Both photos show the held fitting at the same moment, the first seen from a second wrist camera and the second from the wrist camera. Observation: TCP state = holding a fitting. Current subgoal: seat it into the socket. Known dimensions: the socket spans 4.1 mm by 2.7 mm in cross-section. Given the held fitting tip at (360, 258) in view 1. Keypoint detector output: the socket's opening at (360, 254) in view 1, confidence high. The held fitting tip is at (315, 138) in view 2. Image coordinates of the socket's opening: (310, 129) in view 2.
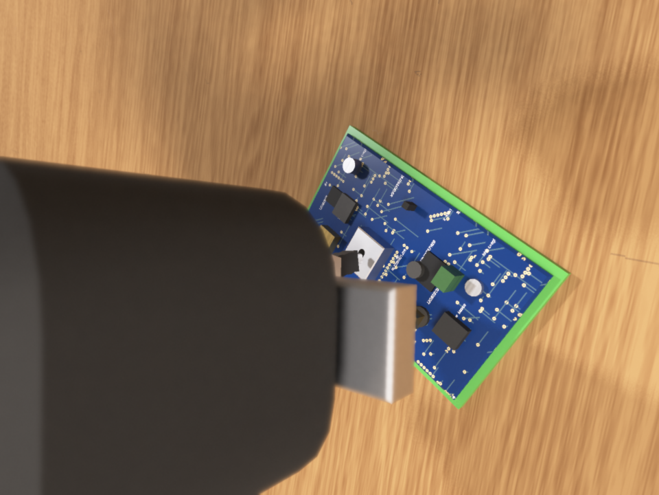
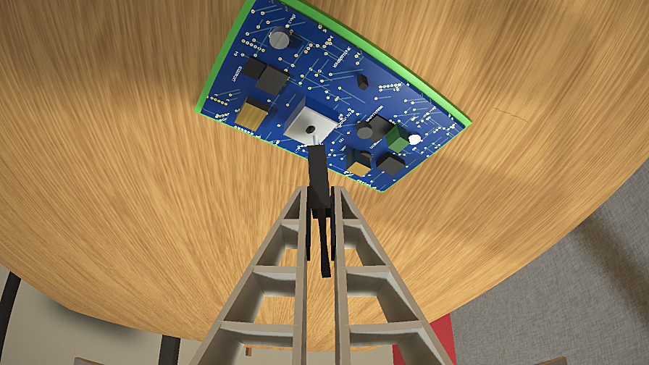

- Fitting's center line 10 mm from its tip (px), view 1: (344, 262)
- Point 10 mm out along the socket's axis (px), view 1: (344, 254)
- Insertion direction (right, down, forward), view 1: [0.63, -0.01, 0.78]
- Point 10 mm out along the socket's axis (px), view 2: (309, 150)
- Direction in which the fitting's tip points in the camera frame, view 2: [-0.07, -0.86, 0.51]
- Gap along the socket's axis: 2.9 mm
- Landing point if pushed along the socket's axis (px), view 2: (315, 132)
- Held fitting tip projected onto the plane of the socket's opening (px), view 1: (364, 257)
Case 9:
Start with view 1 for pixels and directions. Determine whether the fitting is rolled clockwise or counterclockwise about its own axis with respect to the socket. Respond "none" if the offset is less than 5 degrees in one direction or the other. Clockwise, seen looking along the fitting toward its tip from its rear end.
Counterclockwise
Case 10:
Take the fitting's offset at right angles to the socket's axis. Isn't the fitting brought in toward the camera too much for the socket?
Yes
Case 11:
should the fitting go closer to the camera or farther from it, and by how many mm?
farther from the camera, 1.7 mm
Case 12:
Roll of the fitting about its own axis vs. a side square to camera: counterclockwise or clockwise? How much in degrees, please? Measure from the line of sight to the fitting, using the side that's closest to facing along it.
Hard to tell from this view: somewhere between 33.0 degrees clockwise and 4.0 degrees clockwise. A closer look or another angle would help.
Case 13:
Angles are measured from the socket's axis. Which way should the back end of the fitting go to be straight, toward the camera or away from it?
Away from the camera, by 3.2°.
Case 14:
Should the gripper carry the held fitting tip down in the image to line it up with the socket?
No
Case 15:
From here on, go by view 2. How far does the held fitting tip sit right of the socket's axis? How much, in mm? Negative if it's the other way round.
1.9
